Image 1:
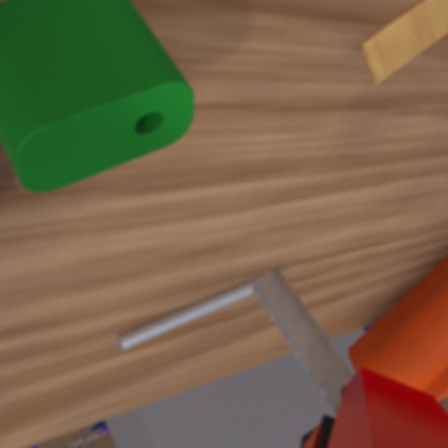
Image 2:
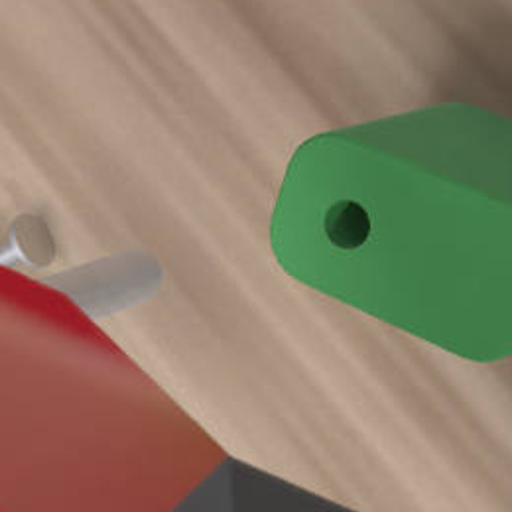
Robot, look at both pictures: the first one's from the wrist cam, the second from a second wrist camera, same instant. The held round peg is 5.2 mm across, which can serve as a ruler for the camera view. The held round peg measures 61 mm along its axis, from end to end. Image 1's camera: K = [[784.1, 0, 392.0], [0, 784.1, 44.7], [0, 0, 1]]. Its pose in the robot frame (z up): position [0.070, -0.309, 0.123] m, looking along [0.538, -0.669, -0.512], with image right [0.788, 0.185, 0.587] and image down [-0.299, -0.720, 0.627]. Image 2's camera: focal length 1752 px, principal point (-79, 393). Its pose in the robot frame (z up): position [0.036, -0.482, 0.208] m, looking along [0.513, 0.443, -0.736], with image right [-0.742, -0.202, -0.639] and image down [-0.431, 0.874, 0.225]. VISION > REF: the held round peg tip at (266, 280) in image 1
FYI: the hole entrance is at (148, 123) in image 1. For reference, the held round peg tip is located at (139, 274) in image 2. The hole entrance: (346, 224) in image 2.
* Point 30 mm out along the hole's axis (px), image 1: (228, 249)
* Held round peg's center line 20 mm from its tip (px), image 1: (338, 384)
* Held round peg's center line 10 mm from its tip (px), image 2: (76, 296)
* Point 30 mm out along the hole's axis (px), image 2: (204, 272)
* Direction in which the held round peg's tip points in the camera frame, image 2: [0.66, -0.25, 0.71]
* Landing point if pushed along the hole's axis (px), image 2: (327, 214)
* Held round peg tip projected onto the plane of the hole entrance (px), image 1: (162, 119)

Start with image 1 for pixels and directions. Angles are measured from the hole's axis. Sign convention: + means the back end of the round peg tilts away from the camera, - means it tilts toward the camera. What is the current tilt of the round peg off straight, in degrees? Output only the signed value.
-2

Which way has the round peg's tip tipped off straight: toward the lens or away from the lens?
Away from the lens, by 2°.

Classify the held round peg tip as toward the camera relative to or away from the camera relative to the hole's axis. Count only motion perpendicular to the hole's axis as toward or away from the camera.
Away

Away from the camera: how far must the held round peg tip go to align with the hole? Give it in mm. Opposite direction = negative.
-1.0
